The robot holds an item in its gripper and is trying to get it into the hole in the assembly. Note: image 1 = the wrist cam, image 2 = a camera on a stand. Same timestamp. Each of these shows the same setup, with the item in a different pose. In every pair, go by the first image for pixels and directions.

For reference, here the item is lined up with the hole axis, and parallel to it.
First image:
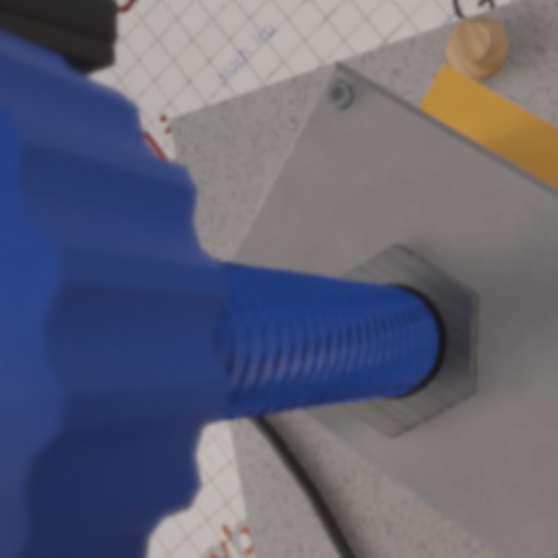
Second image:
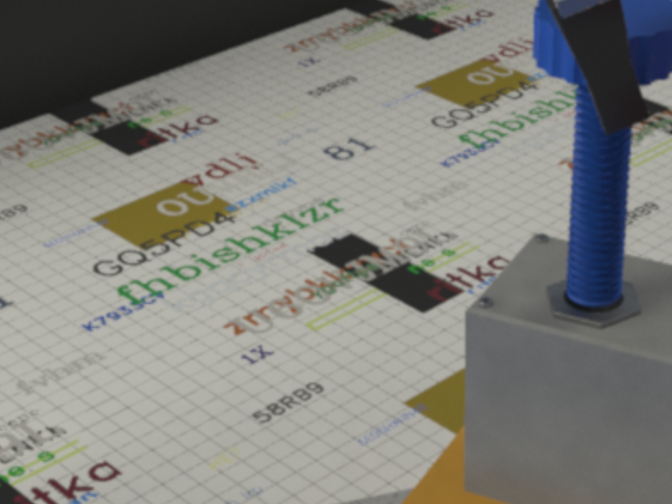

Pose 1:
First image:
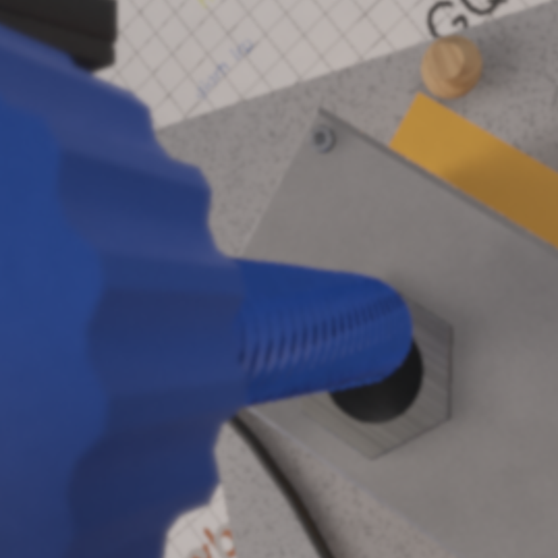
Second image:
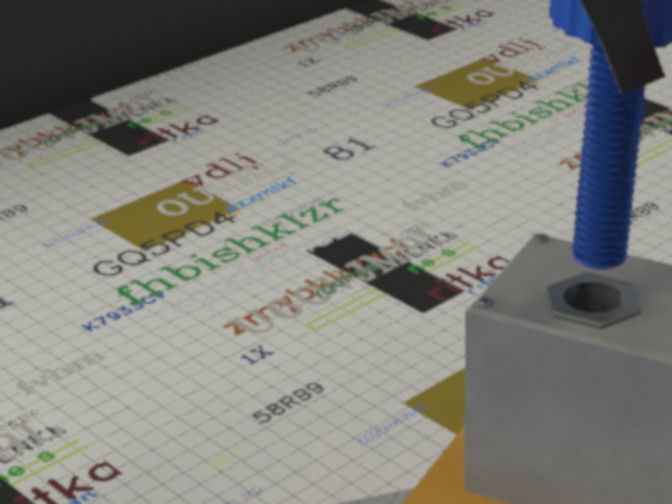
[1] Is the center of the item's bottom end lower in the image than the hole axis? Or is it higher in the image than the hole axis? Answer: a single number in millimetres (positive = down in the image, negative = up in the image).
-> -8
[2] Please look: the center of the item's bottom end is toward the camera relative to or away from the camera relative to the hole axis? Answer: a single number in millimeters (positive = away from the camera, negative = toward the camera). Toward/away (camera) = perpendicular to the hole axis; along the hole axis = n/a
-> -3
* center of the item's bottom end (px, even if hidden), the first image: (363, 329)
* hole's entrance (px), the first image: (372, 370)
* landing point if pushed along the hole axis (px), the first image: (386, 329)
